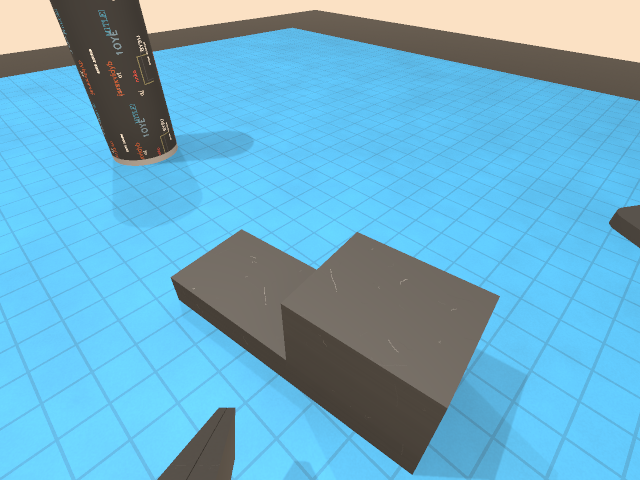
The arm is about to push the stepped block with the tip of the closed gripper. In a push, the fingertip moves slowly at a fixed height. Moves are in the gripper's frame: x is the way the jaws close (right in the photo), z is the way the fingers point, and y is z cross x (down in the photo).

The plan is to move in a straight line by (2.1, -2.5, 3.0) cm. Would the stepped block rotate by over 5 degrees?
Yes.
